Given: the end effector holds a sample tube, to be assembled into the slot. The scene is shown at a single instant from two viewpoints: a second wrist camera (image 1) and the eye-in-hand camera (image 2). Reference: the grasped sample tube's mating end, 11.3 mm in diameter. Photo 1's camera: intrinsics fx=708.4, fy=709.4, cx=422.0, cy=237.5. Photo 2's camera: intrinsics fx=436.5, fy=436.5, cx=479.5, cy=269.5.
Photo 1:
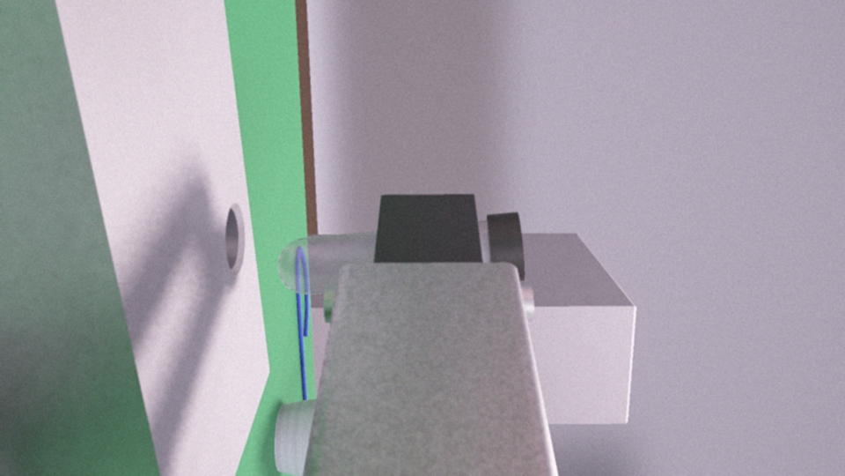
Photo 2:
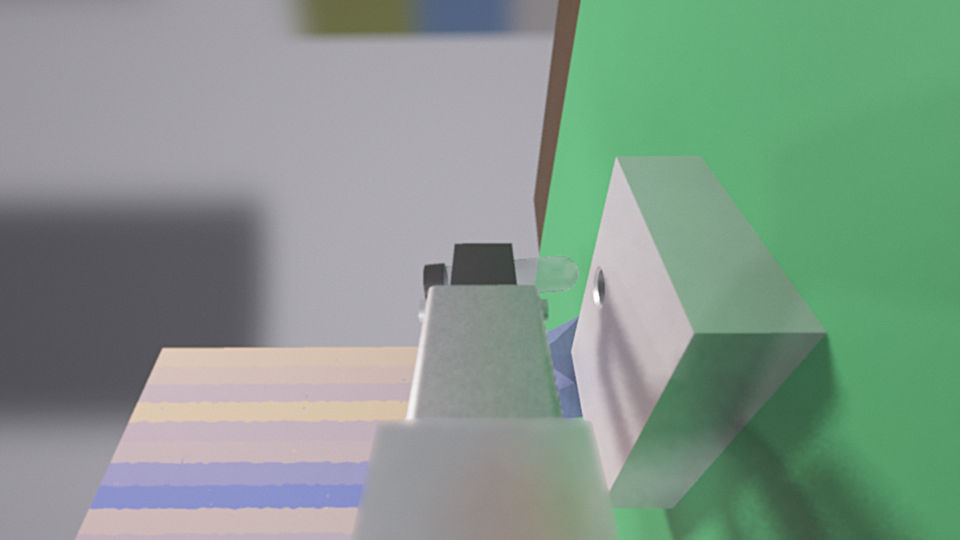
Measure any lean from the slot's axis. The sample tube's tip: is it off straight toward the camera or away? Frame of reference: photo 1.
Away, by 3.5°.

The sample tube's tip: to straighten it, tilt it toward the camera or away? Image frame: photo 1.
Toward, by 3.5°.

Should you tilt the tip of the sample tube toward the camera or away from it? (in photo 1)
toward

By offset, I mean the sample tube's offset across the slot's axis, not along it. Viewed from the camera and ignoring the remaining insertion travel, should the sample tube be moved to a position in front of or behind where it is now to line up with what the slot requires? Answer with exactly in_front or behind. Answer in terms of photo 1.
in_front

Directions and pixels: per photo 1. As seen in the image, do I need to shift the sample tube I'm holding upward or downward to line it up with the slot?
upward

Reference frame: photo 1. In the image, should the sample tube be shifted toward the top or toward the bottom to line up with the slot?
Toward the top

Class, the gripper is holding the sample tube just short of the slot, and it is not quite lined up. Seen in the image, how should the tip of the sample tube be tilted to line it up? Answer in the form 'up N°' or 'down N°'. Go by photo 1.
up 4.9°

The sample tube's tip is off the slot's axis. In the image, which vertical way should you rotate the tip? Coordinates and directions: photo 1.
Up

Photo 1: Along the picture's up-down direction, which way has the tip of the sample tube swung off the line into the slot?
Downward
